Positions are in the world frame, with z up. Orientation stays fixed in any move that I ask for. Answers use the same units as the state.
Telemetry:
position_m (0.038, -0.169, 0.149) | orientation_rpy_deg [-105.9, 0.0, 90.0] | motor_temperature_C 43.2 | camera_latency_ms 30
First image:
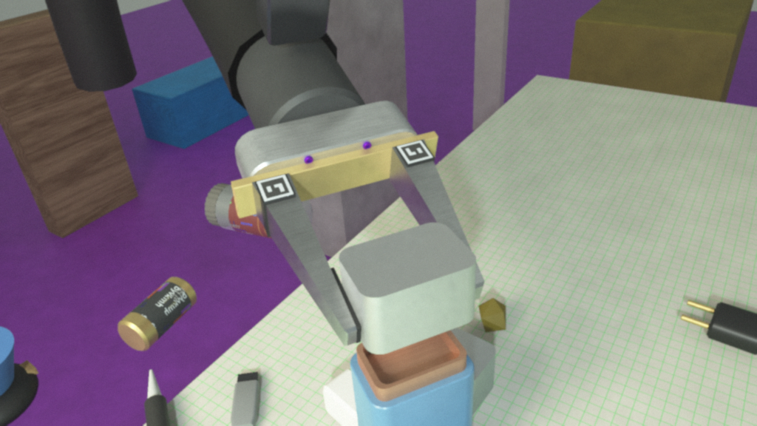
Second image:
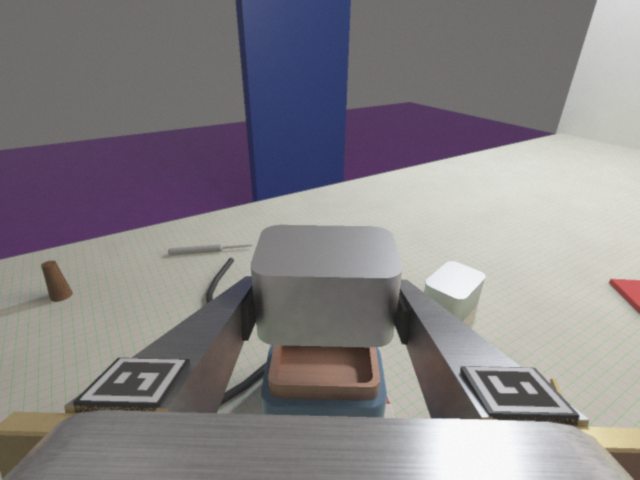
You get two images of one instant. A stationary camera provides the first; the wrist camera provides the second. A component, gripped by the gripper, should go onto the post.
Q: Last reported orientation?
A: [-105.9, 0.0, 90.0]
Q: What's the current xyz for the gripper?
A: (0.038, -0.169, 0.149)
